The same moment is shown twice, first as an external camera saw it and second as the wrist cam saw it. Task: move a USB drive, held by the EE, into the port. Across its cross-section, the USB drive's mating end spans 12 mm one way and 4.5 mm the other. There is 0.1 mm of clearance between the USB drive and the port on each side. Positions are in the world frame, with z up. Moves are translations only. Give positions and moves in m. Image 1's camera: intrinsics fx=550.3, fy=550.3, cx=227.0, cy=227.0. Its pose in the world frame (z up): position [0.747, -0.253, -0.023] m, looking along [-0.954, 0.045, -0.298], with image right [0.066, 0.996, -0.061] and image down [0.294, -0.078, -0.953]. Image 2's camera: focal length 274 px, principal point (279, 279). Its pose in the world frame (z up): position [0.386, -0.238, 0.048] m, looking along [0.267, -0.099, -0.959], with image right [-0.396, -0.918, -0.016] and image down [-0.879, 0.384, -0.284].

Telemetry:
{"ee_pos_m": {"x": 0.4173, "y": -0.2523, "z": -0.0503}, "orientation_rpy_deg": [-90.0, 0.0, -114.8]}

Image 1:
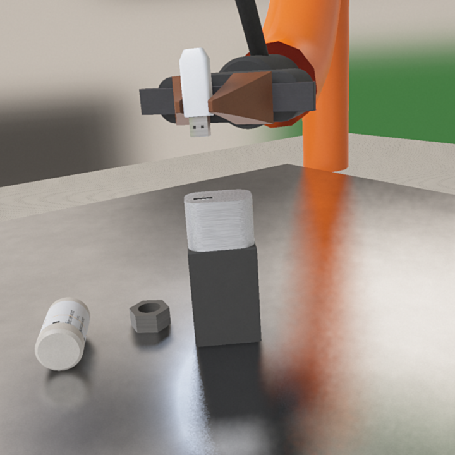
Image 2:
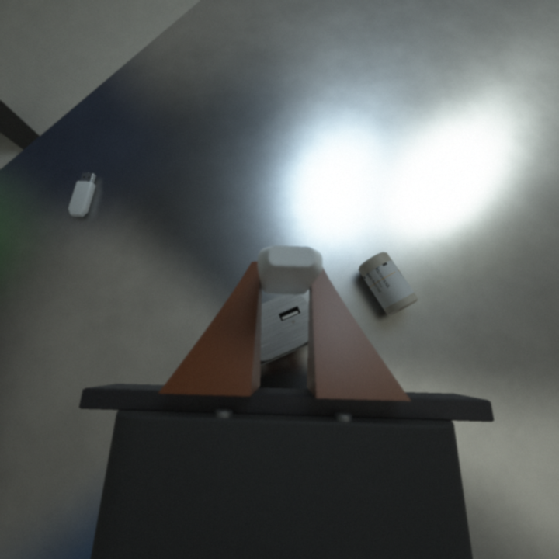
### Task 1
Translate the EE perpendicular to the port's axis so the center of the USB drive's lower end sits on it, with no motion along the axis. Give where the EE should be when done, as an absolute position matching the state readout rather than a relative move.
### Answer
{"x": 0.4124, "y": -0.2538, "z": -0.0503}

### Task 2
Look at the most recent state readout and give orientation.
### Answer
[-90.0, 0.0, -114.8]
